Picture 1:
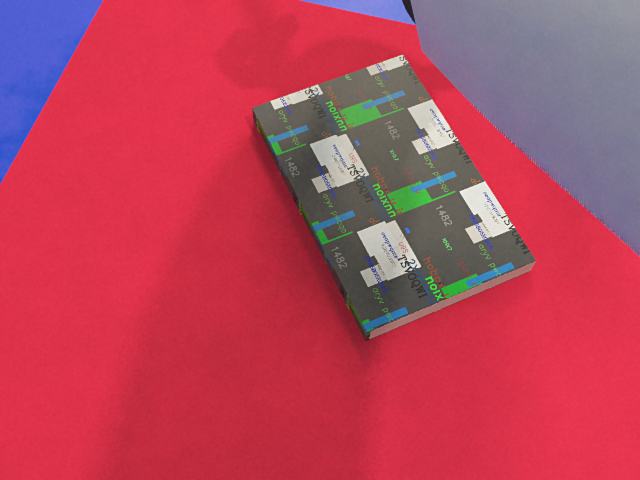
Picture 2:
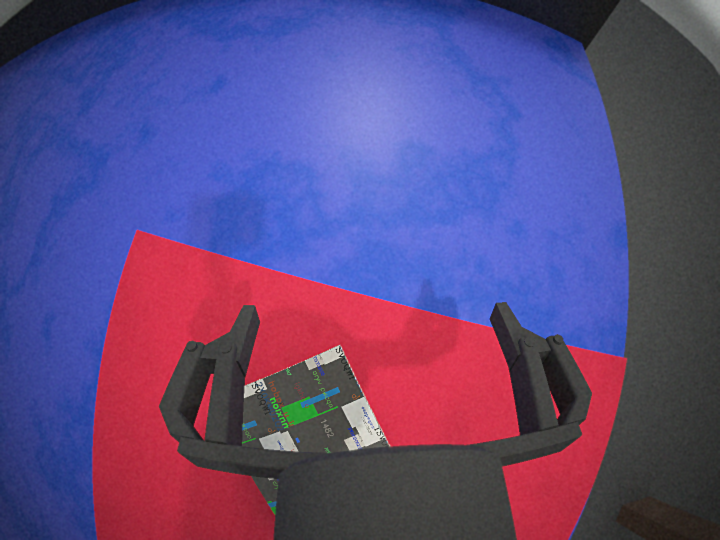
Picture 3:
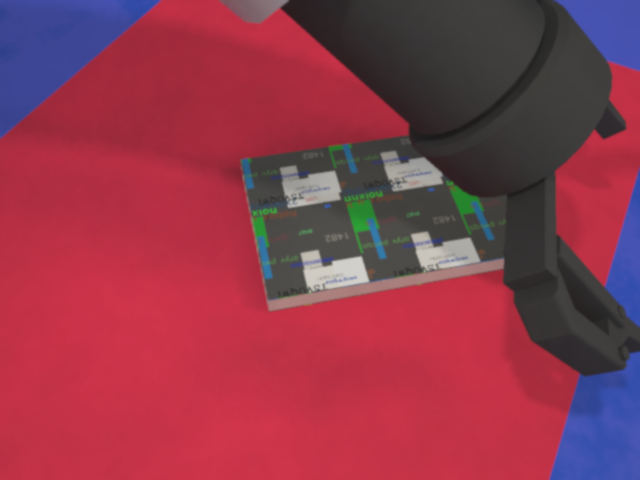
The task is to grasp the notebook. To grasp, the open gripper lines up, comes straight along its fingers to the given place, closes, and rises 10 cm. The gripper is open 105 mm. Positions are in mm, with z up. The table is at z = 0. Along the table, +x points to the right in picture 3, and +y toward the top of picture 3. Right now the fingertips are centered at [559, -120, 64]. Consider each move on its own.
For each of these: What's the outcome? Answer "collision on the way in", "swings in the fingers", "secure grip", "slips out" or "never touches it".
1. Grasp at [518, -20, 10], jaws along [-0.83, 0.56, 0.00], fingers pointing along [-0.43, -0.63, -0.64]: slips out
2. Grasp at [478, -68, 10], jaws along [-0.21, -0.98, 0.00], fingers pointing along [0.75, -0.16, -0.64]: collision on the way in
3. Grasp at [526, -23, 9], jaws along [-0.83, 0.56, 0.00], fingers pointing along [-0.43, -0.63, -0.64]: slips out
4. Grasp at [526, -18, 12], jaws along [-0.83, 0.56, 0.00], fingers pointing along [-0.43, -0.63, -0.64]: slips out
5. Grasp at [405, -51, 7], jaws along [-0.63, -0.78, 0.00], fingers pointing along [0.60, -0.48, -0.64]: slips out
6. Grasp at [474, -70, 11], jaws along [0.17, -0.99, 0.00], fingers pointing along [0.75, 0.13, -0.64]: secure grip
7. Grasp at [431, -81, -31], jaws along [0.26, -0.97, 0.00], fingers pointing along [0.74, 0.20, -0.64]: collision on the way in
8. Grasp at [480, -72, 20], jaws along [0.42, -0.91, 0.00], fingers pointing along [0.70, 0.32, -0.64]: never touches it
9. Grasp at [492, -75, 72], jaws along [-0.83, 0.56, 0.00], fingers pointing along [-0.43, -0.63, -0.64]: never touches it
